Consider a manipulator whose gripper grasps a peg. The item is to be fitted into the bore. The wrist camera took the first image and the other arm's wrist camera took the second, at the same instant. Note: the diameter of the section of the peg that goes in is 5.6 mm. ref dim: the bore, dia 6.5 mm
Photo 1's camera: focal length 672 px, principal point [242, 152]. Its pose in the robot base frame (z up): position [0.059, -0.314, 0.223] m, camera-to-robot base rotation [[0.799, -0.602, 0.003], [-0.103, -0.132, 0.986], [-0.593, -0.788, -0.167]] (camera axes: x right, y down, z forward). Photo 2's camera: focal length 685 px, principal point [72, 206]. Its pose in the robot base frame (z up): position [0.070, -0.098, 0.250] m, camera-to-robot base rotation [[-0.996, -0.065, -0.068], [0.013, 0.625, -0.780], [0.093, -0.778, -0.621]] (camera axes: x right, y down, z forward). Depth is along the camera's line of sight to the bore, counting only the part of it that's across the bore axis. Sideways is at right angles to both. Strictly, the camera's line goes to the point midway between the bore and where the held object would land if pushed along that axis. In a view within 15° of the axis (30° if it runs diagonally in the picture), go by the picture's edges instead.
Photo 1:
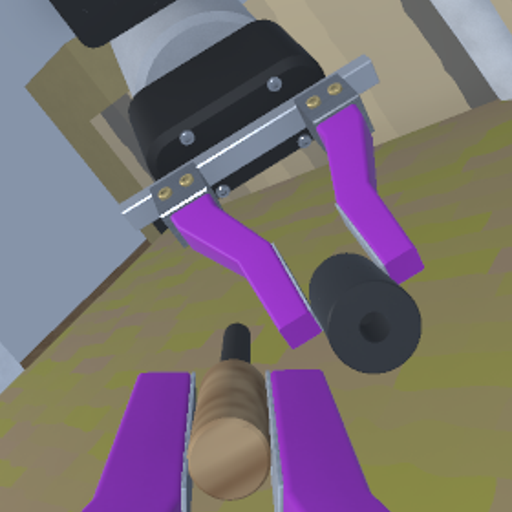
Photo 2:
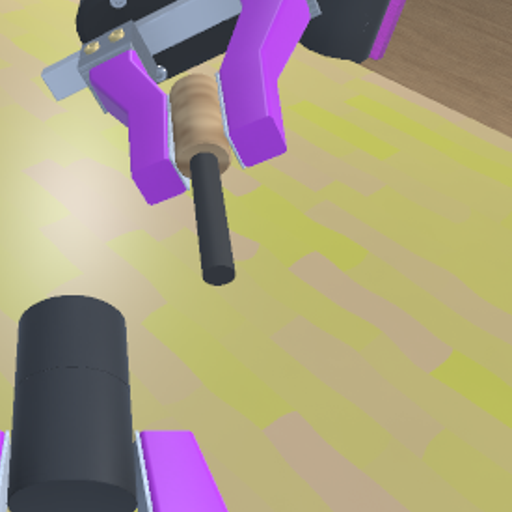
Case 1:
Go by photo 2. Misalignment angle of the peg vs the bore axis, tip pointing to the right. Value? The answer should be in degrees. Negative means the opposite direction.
-2
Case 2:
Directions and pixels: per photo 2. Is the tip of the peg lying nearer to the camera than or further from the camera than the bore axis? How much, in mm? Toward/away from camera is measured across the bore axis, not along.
10.6 mm nearer
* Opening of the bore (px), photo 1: [374, 327]
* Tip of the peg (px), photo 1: [237, 336]
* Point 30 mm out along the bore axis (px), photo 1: [414, 379]
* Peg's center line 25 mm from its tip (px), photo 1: [234, 383]
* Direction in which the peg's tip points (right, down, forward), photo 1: [0.01, -0.04, 1.00]
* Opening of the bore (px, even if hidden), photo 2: [72, 325]
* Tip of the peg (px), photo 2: [219, 275]
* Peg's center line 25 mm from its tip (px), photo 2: [205, 174]
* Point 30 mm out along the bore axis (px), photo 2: [72, 208]
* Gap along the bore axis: 0.9 mm
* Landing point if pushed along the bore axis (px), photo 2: [219, 279]
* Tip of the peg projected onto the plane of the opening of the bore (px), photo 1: [237, 335]
